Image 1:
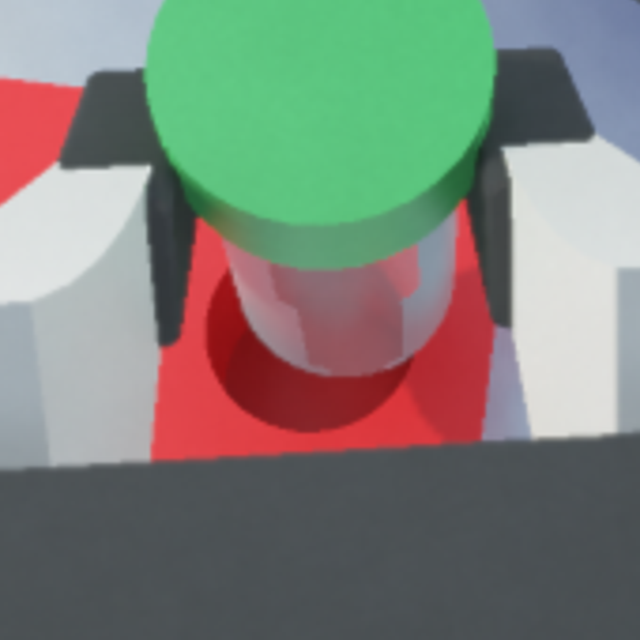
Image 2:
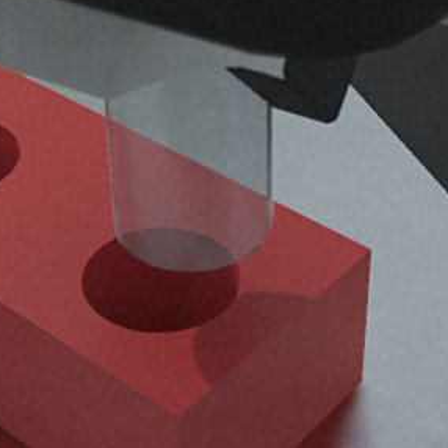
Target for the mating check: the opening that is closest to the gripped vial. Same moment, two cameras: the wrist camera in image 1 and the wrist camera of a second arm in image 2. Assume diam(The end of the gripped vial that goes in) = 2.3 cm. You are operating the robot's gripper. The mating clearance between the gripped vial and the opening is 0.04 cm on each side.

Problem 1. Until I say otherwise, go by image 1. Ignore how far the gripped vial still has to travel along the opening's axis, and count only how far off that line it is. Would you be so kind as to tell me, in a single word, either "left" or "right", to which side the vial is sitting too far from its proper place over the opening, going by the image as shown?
right
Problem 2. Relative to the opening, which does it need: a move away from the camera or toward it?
toward
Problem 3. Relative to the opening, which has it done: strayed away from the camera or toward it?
away
